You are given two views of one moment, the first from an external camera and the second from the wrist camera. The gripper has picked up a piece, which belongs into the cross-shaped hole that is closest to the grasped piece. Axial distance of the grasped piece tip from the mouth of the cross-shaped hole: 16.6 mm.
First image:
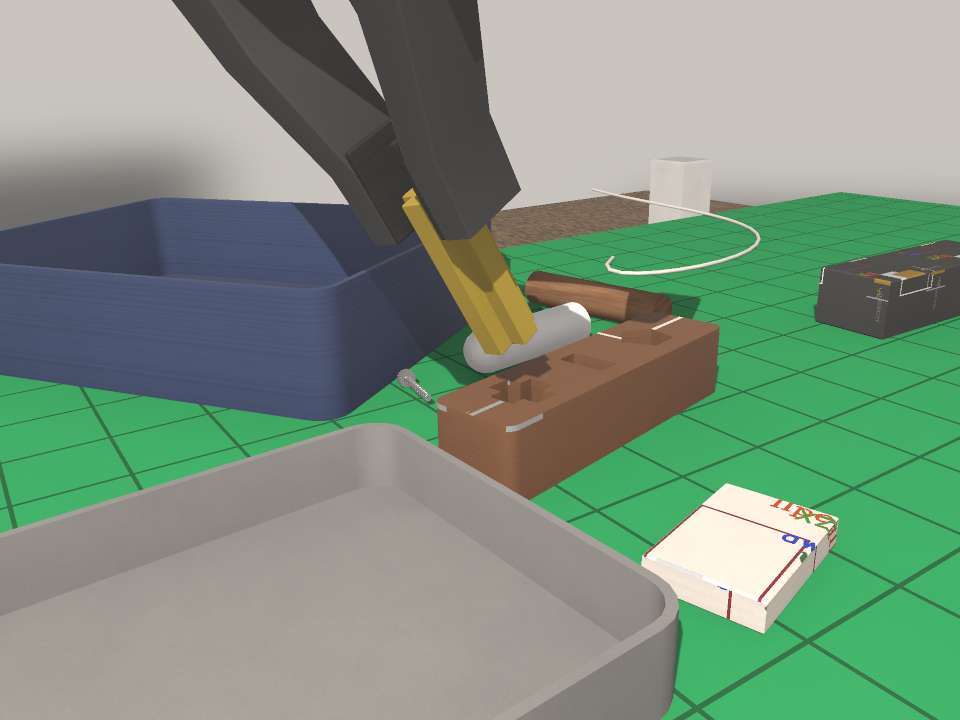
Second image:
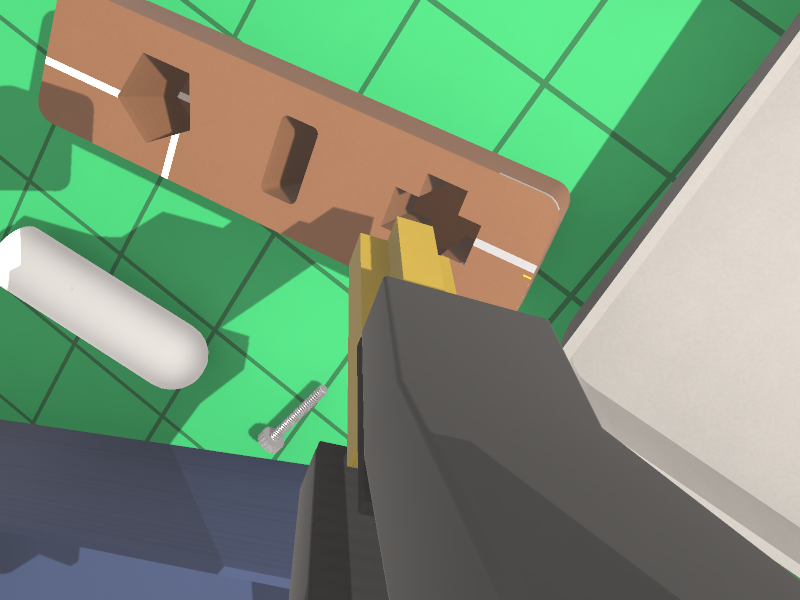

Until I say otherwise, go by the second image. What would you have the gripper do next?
Tilt the piece's tail end 19° to the left and 18° toward the top of the picture, pivoting on its tip. Move the piece 2 mm to the right and 4 mm toward the top of the picture. Then guide it straight in.
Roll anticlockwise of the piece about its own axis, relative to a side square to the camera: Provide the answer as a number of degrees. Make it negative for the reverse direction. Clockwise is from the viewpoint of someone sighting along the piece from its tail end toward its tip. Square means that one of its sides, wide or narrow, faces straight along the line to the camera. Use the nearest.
-24
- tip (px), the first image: (510,336)
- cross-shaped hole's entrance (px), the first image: (521,390)
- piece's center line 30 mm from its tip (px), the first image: (466,255)
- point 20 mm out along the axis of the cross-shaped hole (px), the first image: (521,328)
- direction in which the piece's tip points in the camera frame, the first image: [0.44, 0.76, 0.48]
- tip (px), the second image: (399,259)
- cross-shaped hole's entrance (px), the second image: (429,225)
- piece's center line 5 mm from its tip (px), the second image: (400,273)
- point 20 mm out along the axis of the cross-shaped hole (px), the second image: (401,243)
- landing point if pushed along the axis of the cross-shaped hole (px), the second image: (422,244)
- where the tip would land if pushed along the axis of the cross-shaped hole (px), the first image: (511,387)
